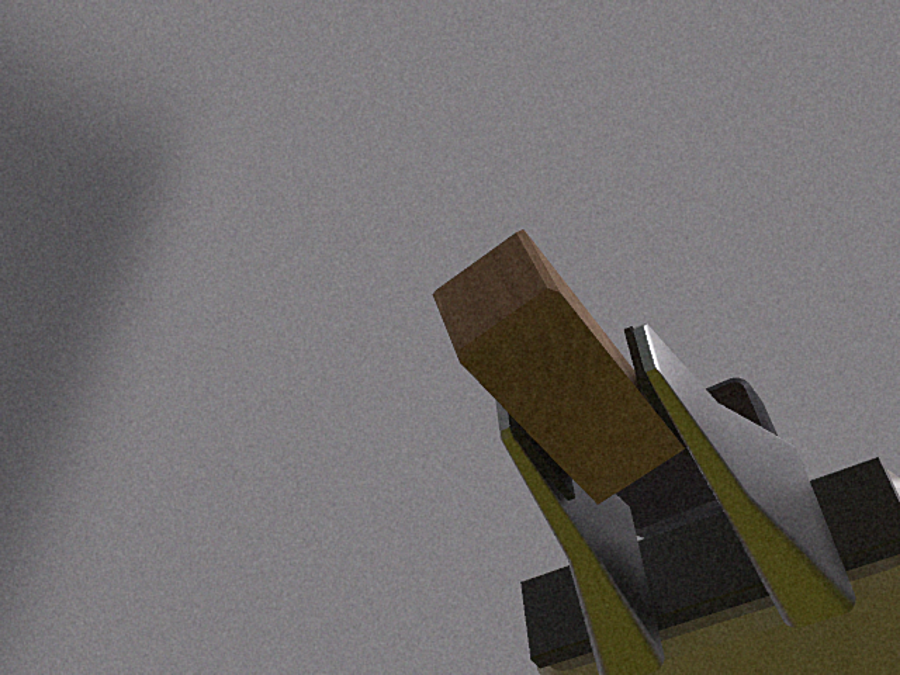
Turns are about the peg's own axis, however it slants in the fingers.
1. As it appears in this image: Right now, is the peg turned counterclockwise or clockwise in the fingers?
counterclockwise
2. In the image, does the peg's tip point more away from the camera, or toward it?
toward
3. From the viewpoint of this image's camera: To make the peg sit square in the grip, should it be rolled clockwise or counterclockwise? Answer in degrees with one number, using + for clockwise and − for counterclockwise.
12
